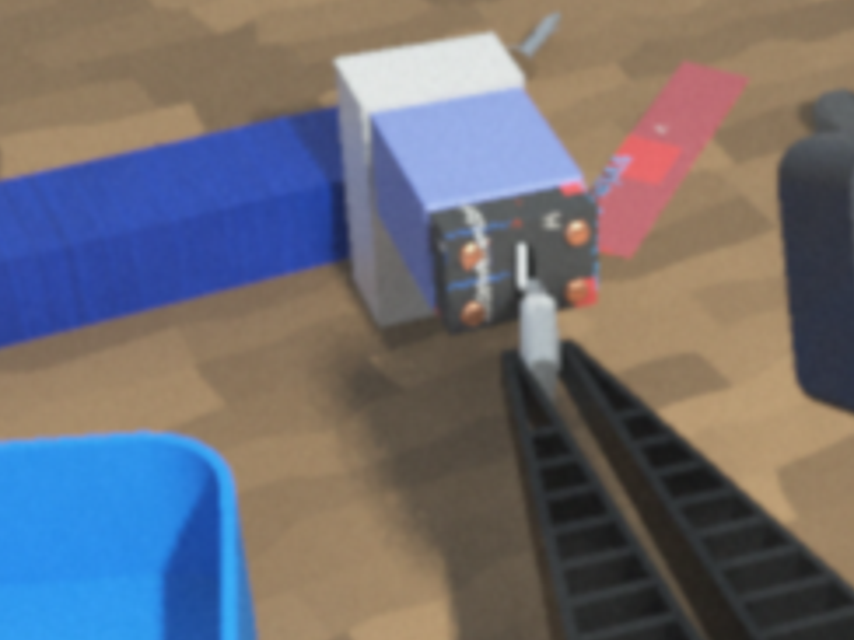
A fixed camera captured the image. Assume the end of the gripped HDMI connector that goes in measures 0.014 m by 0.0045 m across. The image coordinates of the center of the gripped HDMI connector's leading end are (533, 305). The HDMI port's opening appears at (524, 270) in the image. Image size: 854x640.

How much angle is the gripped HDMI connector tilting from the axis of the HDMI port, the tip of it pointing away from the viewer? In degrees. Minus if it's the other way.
+8
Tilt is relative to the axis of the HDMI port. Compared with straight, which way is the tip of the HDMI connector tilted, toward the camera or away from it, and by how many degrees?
Away from the camera, 8°
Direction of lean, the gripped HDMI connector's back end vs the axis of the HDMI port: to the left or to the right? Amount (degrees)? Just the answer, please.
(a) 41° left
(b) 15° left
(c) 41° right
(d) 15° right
b
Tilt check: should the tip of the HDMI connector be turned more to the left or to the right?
left
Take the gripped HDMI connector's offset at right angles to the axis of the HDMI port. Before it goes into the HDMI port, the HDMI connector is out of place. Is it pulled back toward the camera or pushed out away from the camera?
Pushed out
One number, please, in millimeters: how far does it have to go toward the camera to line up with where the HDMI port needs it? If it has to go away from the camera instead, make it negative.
+4.4 mm
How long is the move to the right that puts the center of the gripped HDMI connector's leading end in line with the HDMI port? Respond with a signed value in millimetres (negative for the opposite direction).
+2.3
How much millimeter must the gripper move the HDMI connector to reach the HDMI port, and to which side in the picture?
2.3 mm to the right
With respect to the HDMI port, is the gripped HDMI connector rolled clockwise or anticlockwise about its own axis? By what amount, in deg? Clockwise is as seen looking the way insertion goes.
3° clockwise
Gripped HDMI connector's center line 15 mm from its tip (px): (538, 347)
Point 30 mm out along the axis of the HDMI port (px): (574, 350)
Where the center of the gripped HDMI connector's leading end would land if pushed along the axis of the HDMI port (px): (523, 288)
